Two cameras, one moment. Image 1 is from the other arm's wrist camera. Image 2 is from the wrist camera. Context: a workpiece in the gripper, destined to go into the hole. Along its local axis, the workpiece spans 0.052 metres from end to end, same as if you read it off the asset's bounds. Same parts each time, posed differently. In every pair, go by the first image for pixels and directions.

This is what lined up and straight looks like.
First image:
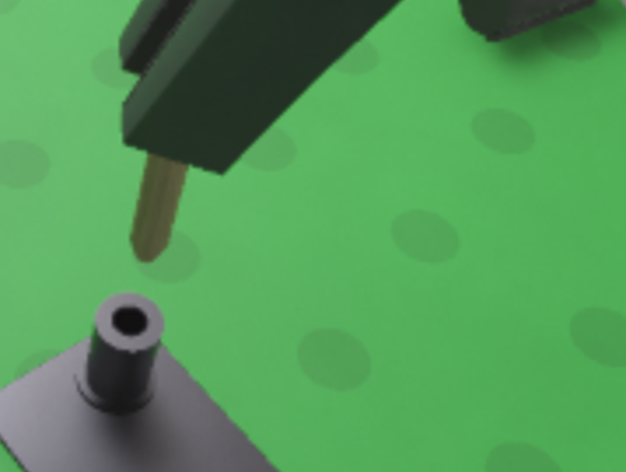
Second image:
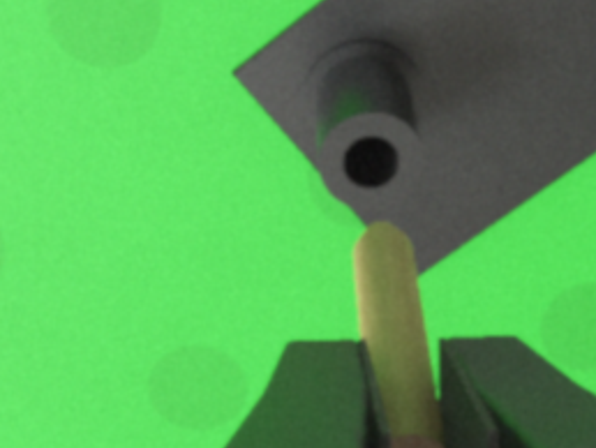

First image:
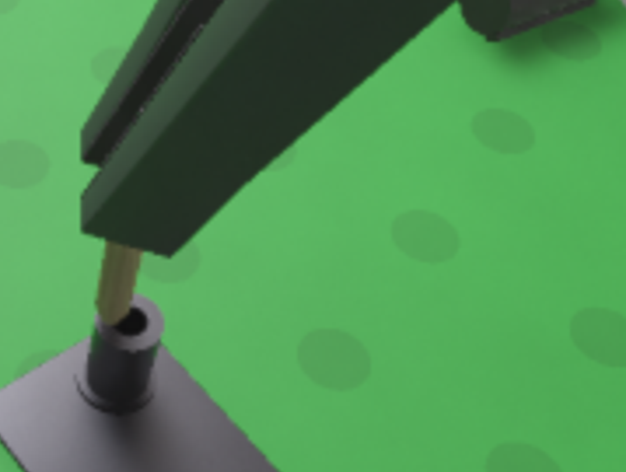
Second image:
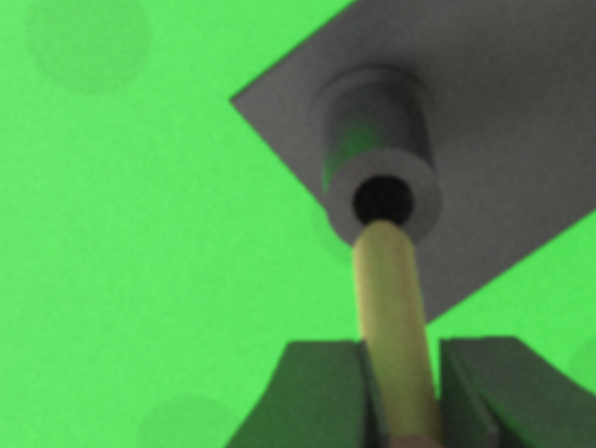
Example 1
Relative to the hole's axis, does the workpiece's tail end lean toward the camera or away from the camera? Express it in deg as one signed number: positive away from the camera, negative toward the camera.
0
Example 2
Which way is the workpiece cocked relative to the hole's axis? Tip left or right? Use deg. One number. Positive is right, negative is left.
0

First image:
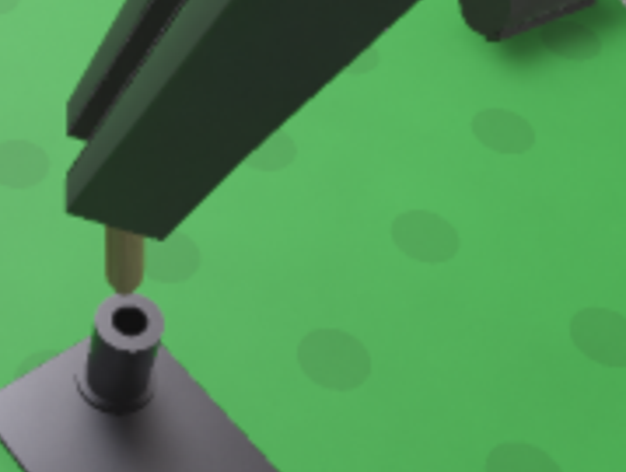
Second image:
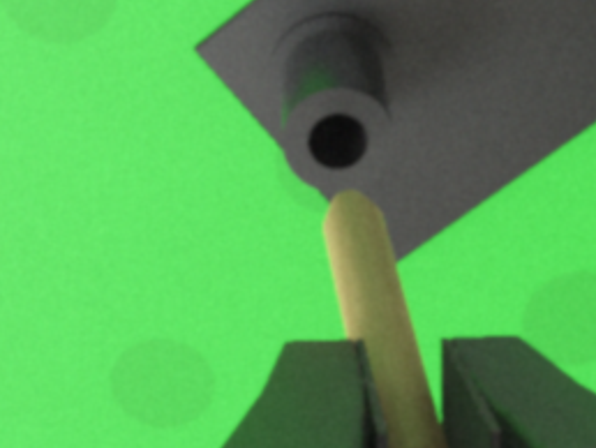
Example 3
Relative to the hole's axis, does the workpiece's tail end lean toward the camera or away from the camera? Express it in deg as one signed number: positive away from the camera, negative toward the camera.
-7
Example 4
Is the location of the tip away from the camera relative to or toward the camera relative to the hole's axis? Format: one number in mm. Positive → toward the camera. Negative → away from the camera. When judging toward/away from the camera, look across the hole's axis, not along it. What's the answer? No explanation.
+1.4
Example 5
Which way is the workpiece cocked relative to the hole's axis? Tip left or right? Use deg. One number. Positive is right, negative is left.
+6

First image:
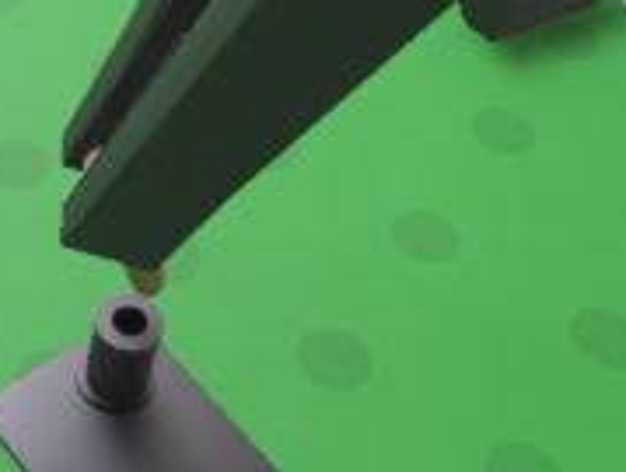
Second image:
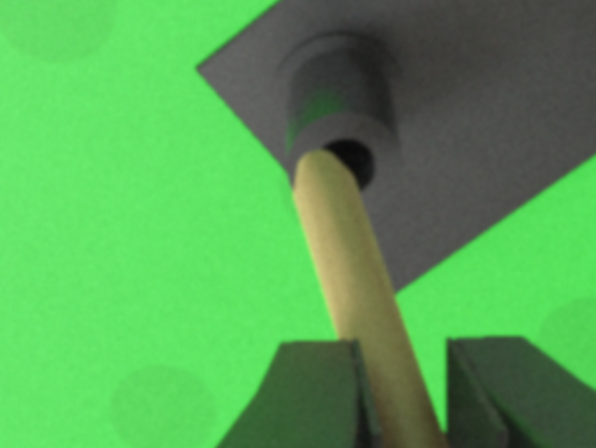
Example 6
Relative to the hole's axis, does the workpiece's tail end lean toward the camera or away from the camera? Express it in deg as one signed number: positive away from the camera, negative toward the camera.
-15
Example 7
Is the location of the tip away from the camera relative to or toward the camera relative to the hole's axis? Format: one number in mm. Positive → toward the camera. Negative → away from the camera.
-4.6
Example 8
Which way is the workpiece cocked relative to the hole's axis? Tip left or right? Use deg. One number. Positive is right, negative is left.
+14

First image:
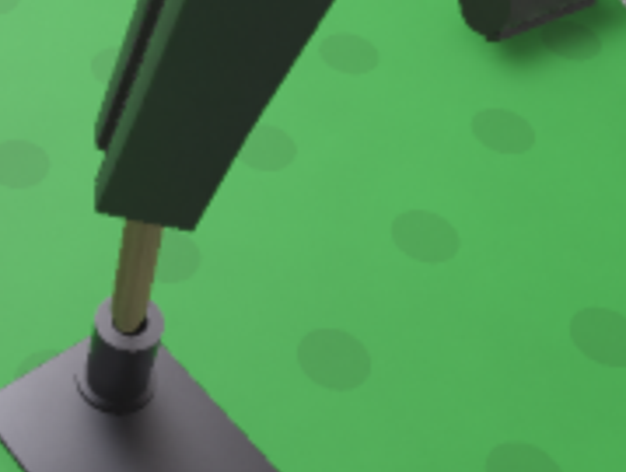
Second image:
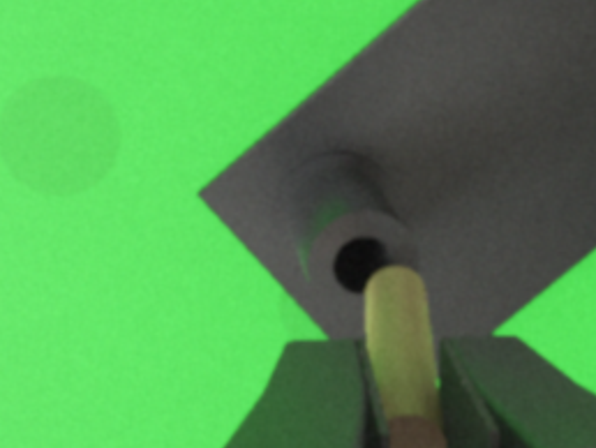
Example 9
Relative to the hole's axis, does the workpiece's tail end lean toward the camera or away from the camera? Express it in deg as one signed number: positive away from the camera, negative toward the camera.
+9
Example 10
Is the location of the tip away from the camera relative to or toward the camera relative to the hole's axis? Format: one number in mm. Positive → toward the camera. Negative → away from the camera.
+3.8
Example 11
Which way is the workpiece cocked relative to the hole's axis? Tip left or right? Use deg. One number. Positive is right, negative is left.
+2

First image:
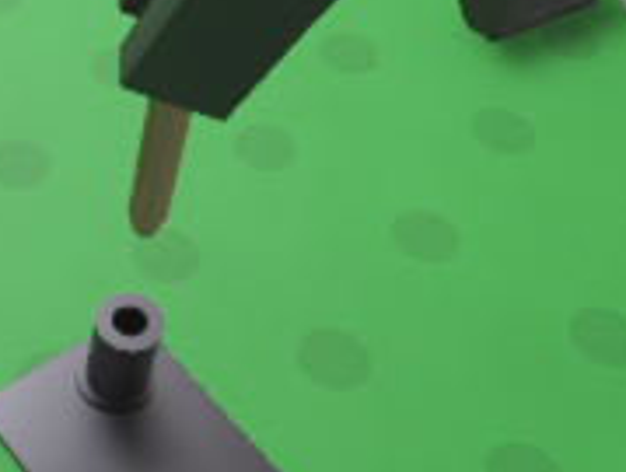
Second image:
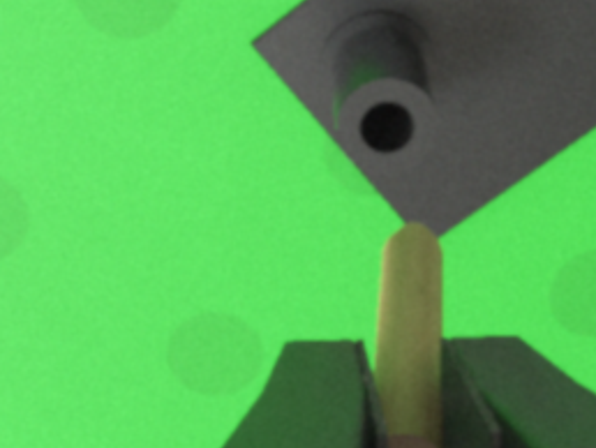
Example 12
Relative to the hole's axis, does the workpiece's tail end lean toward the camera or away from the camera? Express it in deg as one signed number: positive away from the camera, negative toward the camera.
+5
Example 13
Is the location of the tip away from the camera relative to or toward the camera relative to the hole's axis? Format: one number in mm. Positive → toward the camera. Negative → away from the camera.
+1.7
